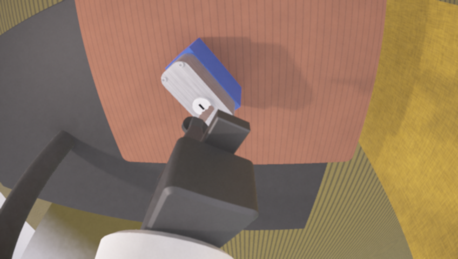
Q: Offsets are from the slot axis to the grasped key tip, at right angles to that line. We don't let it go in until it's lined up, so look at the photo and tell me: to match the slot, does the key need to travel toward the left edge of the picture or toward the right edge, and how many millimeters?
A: Toward the left edge, 9 mm
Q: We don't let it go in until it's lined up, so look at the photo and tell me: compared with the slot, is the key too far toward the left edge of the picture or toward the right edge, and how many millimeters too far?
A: Toward the right edge, 9 mm
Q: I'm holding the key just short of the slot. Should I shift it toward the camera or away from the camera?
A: I should shift it away from the camera.
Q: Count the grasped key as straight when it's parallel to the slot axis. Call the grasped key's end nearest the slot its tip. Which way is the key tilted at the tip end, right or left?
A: Right
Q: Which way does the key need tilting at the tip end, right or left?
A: Left
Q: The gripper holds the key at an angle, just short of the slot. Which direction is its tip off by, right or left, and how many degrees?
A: Right, 11 degrees
